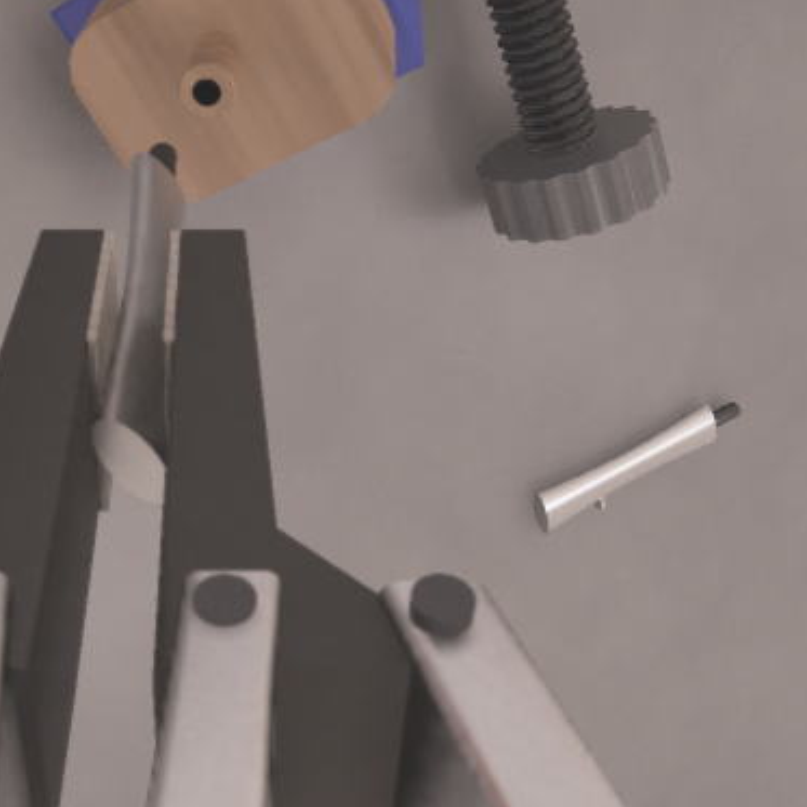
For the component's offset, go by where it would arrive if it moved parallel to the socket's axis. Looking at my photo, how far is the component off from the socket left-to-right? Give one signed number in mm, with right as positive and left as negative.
-3 mm
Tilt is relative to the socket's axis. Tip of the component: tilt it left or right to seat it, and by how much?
Right by 6.1°
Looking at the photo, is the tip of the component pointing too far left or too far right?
It's pointing too far left.
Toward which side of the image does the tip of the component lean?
Left
